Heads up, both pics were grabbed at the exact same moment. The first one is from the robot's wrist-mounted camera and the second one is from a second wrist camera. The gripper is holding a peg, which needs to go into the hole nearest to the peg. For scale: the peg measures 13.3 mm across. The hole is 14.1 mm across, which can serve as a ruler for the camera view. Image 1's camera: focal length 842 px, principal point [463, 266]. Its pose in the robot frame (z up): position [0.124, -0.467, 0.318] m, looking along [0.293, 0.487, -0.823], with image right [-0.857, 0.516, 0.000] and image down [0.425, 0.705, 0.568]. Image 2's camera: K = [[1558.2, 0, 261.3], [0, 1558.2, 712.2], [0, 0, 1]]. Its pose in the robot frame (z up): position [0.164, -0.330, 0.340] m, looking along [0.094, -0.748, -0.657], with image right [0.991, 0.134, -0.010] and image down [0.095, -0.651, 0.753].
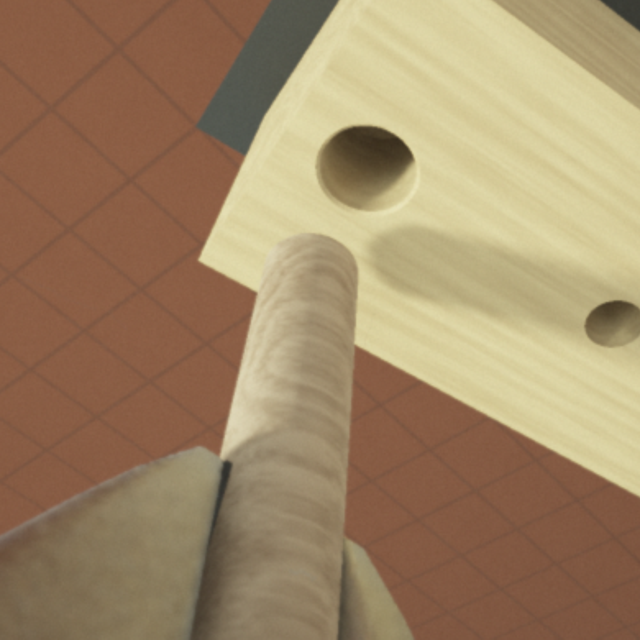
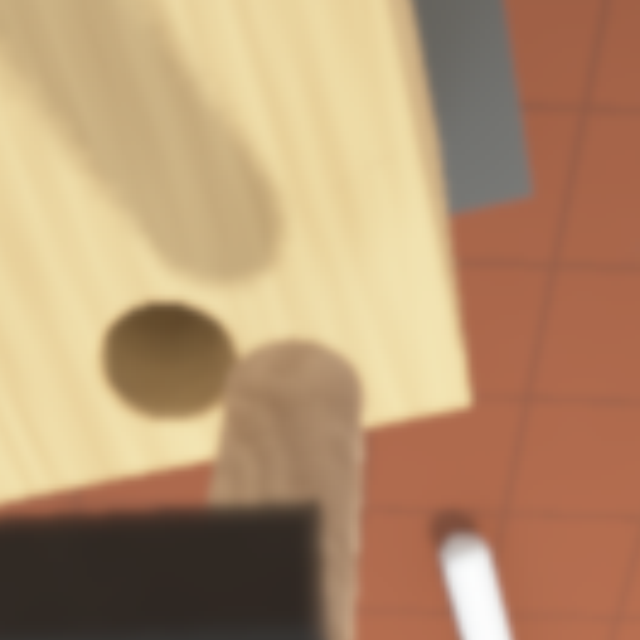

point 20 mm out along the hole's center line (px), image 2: [156, 494]
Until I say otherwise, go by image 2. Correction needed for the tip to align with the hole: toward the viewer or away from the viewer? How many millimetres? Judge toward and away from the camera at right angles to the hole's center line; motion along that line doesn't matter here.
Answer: 4.0 mm away
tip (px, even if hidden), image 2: [296, 386]
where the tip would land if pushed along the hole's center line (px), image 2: [296, 334]
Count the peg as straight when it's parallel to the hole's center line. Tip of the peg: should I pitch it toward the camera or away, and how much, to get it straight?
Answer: Toward, 2°
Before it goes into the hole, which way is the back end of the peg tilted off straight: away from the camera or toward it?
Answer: The back end is tilted 2° toward the camera.
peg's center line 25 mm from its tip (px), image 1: [296, 381]
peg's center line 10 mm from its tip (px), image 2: [289, 451]
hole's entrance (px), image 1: [368, 171]
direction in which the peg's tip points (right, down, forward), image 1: [-0.07, -0.55, 0.83]
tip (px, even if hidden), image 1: [312, 265]
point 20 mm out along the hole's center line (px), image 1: [353, 247]
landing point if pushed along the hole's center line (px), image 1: [320, 234]
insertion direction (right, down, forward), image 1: [0.00, -0.57, 0.82]
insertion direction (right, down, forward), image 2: [0.01, -0.75, 0.66]
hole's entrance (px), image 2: [167, 362]
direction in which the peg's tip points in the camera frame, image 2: [0.08, -0.73, 0.68]
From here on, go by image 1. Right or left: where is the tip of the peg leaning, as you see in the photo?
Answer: left
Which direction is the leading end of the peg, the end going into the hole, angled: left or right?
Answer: left
